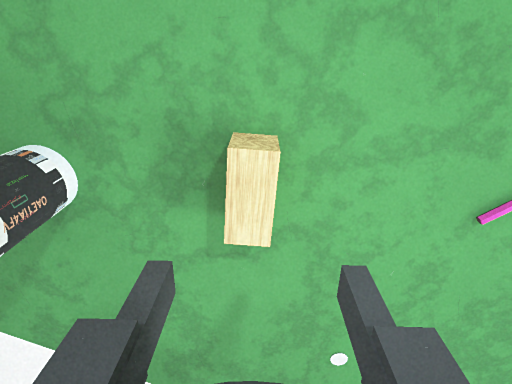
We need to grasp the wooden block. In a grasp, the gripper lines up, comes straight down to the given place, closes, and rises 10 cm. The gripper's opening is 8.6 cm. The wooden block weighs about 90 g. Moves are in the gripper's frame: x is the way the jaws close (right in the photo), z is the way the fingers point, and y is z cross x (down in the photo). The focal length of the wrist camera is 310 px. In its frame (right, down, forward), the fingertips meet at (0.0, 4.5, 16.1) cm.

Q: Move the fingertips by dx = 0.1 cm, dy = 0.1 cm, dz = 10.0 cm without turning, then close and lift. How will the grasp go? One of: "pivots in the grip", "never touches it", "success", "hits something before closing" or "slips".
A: success
